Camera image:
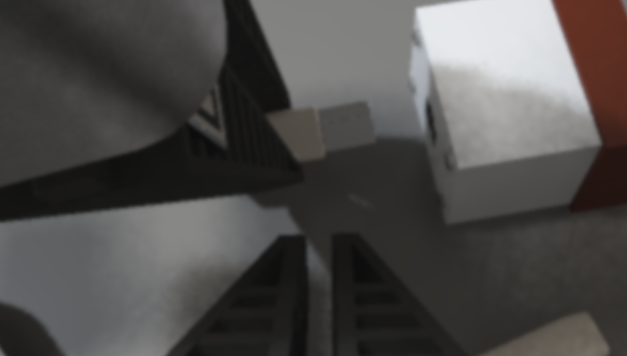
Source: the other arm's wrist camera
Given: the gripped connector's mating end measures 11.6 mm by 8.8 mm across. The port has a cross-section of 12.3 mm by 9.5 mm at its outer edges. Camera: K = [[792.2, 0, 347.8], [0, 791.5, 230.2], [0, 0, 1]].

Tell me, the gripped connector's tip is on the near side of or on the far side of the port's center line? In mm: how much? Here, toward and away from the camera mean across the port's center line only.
Hard to tell from this view: probably between 3 mm to the near side and 11 mm to the far side. I'd look again from closer, or from another side.

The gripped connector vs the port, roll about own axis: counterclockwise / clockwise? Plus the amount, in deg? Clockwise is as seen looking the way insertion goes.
clockwise, 38.7°

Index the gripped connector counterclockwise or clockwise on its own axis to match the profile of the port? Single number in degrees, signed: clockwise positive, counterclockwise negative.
-38.7

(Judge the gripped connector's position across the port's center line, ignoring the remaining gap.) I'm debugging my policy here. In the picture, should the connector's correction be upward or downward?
Downward

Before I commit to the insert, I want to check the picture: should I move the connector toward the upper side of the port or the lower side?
Move it toward the lower side in the picture.

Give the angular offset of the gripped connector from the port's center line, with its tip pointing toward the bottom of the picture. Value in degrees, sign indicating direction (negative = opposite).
-1.3
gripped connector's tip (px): [370, 121]
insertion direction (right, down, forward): [0.98, -0.17, 0.05]
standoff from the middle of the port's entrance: 17 mm
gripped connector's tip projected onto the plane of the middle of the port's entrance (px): [427, 111]
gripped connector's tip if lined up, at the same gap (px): [373, 131]
